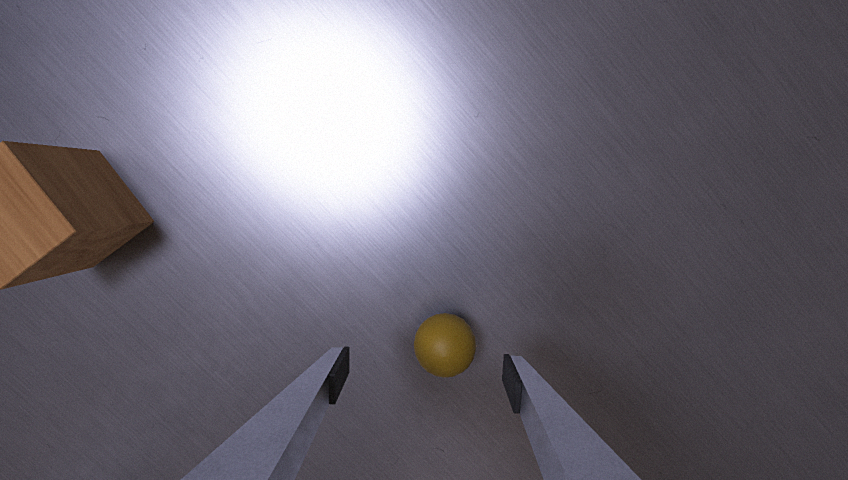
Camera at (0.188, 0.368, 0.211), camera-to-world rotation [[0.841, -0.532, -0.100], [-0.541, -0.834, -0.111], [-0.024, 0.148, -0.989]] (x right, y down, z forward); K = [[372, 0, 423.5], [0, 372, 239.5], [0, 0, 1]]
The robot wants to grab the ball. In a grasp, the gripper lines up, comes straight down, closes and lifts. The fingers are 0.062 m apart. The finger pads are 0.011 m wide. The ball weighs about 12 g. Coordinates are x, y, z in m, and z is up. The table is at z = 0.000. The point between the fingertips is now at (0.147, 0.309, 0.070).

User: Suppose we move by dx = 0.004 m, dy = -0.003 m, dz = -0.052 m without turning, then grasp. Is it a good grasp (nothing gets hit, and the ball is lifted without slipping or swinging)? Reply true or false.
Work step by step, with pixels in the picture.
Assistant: Open fingertips: (380, 315) and (494, 320)
Their height above the table: 0.018 m
Way in: clear.
The fingers overlap it by 0.013 m from their tips.
They meet a corner or a slope.
That's too steep for friction to hold.
Answer: false

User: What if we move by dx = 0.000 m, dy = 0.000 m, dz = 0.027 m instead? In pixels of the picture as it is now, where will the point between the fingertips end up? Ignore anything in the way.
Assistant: (424, 401)

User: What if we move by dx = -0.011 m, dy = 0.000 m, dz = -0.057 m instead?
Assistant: (410, 324)

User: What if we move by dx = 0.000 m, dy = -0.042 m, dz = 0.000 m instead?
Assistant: (480, 443)
